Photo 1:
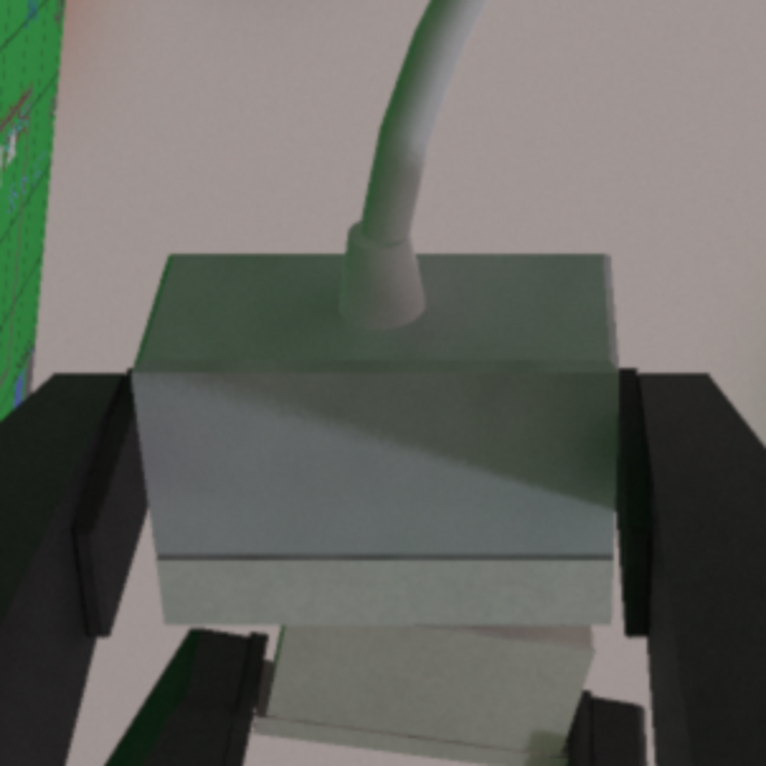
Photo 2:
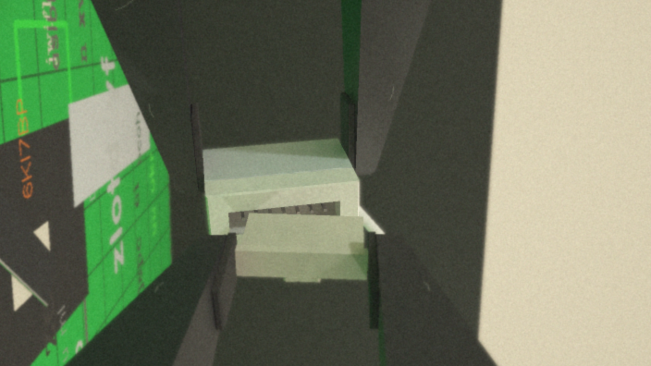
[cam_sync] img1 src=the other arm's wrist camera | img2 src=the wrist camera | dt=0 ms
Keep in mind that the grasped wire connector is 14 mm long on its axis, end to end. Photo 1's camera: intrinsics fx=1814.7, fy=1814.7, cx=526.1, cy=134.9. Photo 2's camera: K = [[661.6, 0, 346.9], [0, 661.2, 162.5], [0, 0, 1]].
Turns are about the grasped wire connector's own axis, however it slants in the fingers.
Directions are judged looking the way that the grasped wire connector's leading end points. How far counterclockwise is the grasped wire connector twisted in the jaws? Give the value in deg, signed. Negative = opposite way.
-2
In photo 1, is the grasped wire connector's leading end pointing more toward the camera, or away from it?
Toward
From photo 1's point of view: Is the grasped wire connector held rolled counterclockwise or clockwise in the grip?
Counterclockwise
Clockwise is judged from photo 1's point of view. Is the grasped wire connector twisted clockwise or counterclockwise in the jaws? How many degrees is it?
Counterclockwise, 2 deg
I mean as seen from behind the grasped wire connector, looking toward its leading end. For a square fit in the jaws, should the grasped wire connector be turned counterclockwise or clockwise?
Counterclockwise
